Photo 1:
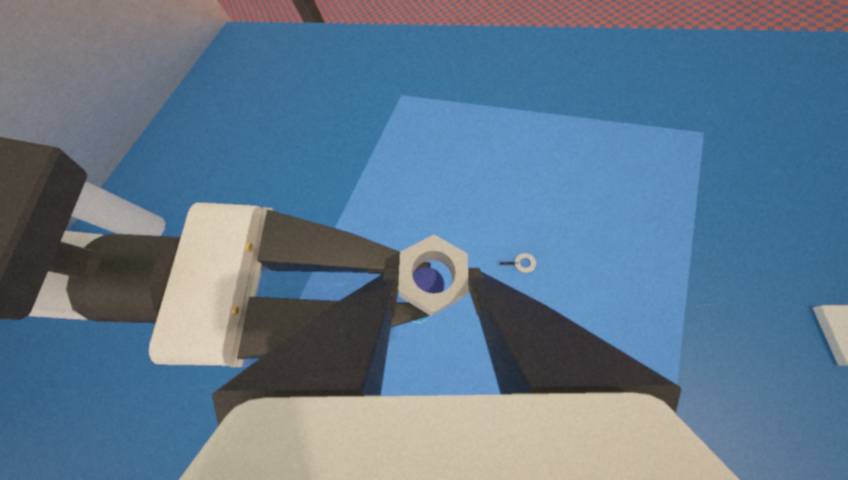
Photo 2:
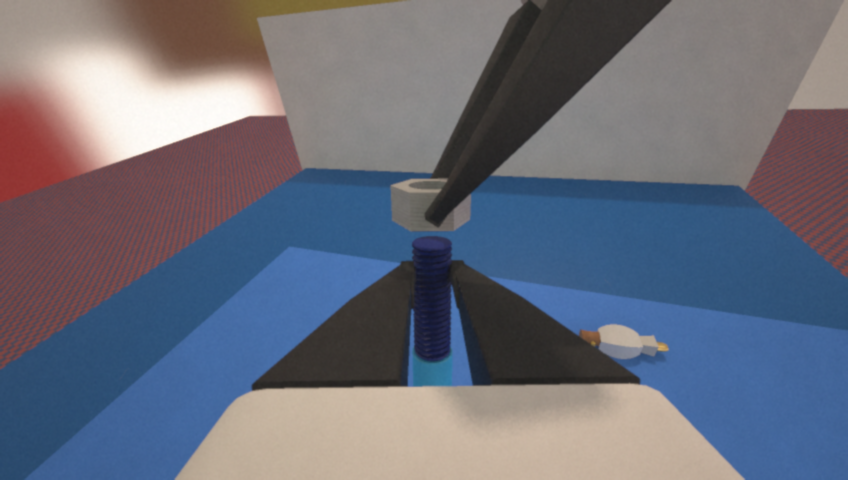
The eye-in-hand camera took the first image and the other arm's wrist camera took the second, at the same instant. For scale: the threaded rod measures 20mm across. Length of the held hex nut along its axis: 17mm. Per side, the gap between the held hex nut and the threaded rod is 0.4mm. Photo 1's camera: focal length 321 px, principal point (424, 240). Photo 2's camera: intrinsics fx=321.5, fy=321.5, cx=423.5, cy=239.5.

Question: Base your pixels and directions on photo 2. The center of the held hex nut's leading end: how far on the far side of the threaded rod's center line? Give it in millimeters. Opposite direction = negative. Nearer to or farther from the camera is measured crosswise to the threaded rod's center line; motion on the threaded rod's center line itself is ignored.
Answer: 1.7
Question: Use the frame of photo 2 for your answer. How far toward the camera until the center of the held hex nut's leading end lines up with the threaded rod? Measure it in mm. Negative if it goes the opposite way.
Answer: 1.7
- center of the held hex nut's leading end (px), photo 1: (432, 279)
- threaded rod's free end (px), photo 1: (427, 283)
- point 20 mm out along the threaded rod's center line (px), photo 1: (430, 275)
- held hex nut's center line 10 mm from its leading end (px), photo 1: (433, 275)
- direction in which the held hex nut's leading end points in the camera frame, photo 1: [-0.02, 0.33, 0.94]
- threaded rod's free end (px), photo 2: (431, 241)
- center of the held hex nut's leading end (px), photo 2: (431, 220)
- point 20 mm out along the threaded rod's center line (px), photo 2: (431, 200)
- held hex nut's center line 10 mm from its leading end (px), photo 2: (431, 199)
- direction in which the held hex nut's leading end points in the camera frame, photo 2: [0.01, 0.94, 0.35]
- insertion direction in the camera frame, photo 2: [0.01, 0.95, 0.31]
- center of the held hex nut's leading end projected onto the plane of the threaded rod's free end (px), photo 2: (431, 240)
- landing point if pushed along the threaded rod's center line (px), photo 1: (430, 283)
